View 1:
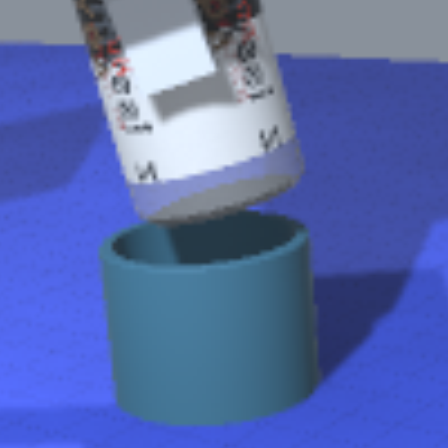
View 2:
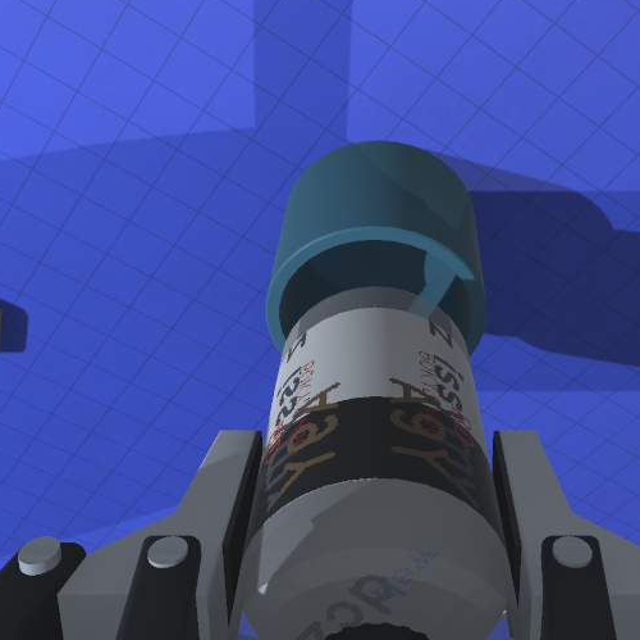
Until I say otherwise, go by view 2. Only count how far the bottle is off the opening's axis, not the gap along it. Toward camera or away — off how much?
4.5 mm away from the camera.
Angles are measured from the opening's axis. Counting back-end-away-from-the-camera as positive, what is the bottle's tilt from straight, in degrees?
-11 degrees
